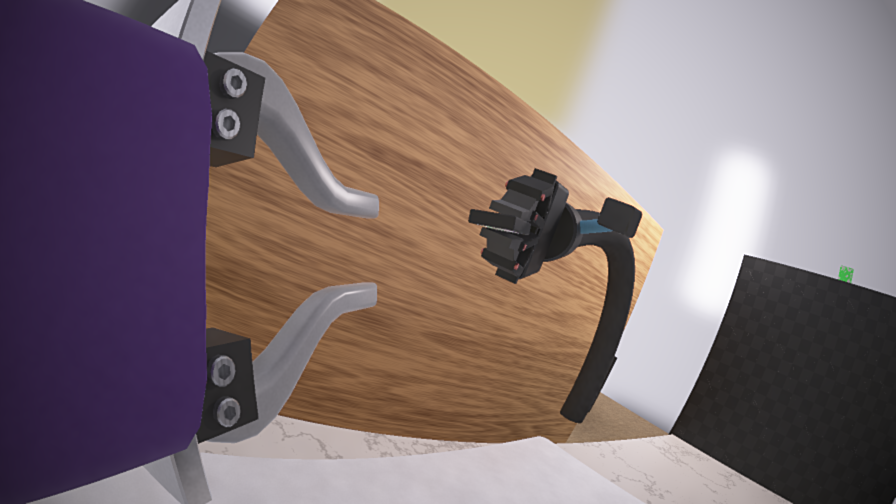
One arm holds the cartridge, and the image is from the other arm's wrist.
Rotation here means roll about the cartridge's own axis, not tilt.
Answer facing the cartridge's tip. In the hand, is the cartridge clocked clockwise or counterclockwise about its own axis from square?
counterclockwise
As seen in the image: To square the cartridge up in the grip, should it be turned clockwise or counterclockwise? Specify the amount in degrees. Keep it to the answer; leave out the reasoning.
clockwise, 12°
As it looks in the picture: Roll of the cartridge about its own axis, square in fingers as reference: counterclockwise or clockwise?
counterclockwise
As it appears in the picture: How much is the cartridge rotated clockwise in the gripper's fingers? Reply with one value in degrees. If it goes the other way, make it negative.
-12
